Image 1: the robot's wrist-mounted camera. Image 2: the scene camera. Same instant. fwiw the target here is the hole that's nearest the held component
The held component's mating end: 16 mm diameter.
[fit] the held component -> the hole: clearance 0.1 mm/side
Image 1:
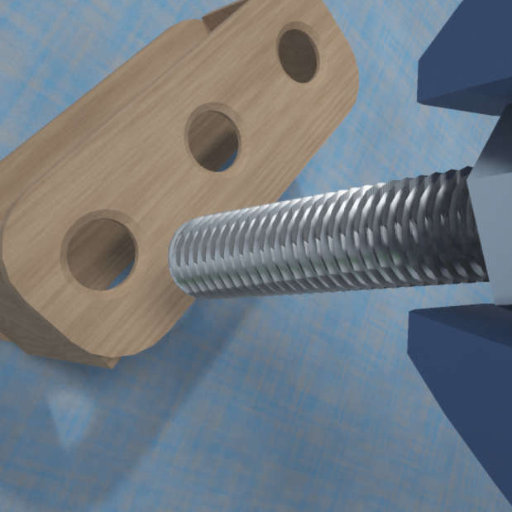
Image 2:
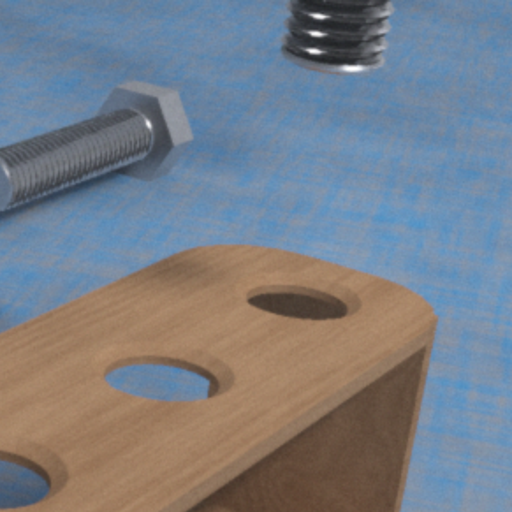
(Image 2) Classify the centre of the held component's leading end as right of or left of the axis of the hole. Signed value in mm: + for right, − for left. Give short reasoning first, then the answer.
Tip at x=331, y=59, hole at x=298, y=295
Gap along the axis ≈ 37.2 mm
Pushed straight in, it lands at x=295, y=292
Its miss has a component of 3.2 px left
Scale that way ≈ 6.35 px/mm
Offset = 3.2 / 6.35 = 0.5 mm
Final answer: -0.5
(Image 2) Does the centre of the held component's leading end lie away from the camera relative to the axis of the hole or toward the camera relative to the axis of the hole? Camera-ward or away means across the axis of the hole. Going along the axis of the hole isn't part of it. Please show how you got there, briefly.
Image 2: tip at x=331, y=59, hole at x=298, y=295
Image 1: tip at x=203, y=257, hole at x=107, y=254
Let g be the gap along the axis, d the offset away from image 2's camera, and s the offset to the right in image 2
s ≈ -0.5 mm
In image 2 it looks 35.3 mm out along the axis: 0.94 g + 0.35 d = 35.3
In image 1 it looks 1.4 mm across the axis (down is positive): 0.93 d - 0.37 s = 1.4
Solving: g = 37.1 mm, d = 1.3 mm
Final answer: Away
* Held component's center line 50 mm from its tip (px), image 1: x=408, y=232
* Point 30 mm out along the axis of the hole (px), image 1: x=182, y=251
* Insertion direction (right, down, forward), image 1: [-0.78, 0.07, 0.62]
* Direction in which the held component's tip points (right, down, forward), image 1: [-0.79, 0.13, 0.60]
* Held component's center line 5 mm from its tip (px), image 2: x=336, y=26
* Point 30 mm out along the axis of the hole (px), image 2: x=327, y=109
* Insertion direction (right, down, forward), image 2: [-0.09, 0.90, 0.43]
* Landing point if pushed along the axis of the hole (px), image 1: x=107, y=260
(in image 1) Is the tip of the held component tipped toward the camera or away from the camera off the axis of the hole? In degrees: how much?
Toward, 1 degree
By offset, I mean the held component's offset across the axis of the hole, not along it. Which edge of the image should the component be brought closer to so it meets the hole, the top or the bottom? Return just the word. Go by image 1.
top
